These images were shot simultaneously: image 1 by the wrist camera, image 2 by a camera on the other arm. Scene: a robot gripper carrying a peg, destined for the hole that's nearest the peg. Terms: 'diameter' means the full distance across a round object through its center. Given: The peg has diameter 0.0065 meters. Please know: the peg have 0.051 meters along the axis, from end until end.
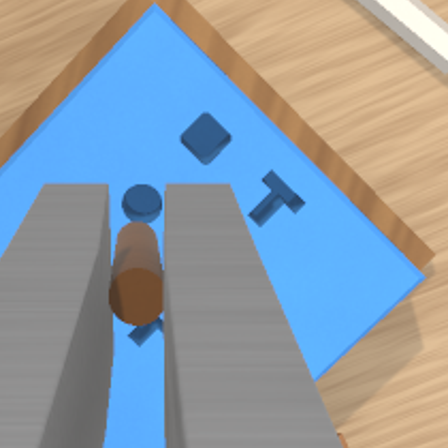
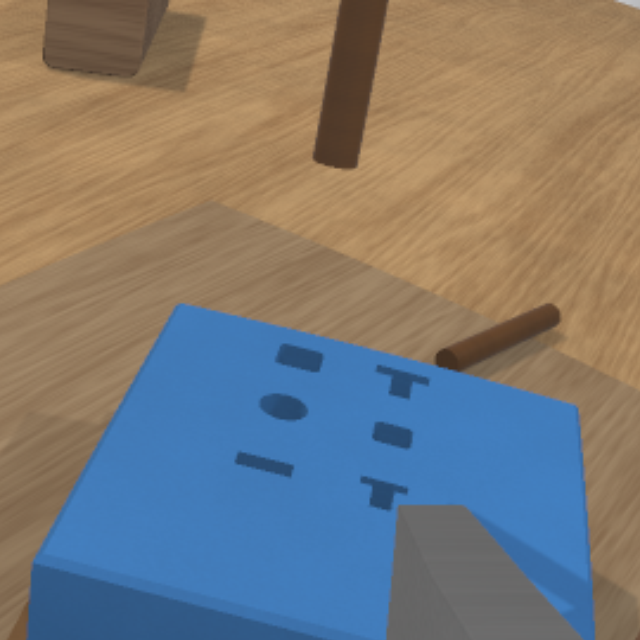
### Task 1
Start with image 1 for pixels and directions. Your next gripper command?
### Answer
Swing the peg's tail end 2 degrees to the left and 4 degrees toward the bottom of the picture, pivoting on its tip. Move the peg 0.8 mm toward the bottom of the picture. Then guide it straight in.
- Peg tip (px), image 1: (136, 242)
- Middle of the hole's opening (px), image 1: (142, 204)
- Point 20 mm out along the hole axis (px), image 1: (138, 222)
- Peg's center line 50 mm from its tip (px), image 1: (137, 295)
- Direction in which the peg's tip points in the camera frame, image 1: [-0.04, -0.18, 0.98]
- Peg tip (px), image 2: (334, 162)
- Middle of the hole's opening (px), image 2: (283, 406)
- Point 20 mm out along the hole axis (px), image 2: (307, 295)
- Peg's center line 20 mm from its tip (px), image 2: (359, 28)
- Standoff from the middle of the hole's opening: 41.4 mm
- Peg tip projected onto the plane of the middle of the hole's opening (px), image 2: (283, 404)
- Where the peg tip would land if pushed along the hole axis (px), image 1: (144, 200)
